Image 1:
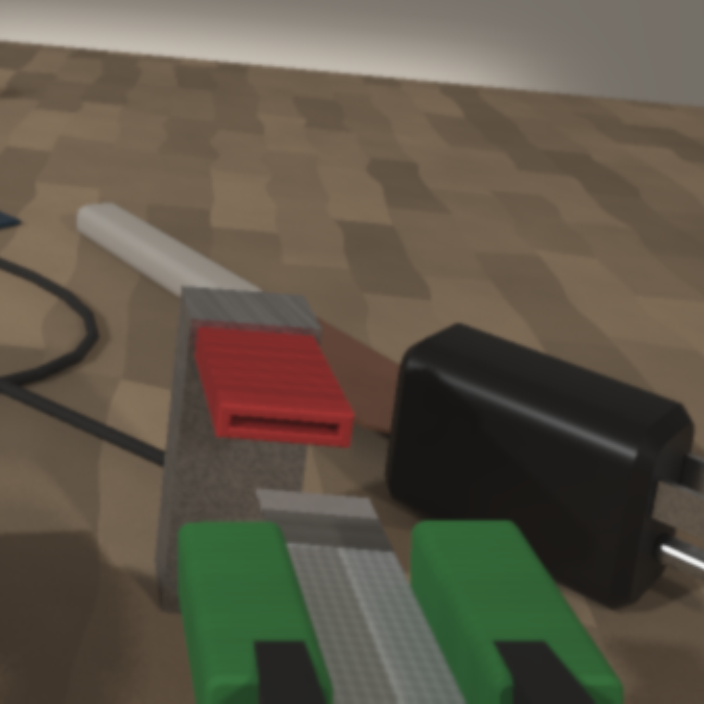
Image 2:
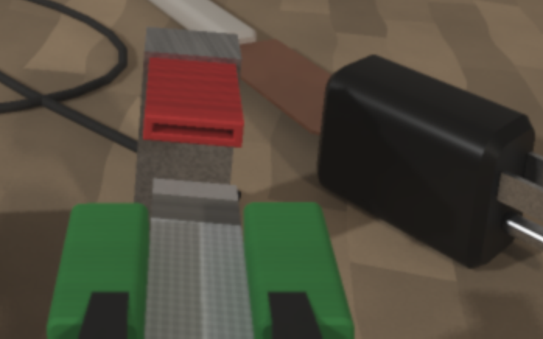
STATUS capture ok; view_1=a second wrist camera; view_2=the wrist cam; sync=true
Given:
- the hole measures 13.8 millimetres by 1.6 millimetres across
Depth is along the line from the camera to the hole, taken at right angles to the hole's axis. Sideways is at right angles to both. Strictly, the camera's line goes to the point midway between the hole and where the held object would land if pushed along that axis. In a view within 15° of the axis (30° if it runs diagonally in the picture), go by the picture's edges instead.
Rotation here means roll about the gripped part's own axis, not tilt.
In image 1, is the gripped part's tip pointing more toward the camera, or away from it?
Away
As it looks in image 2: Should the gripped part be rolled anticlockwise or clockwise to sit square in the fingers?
Anticlockwise
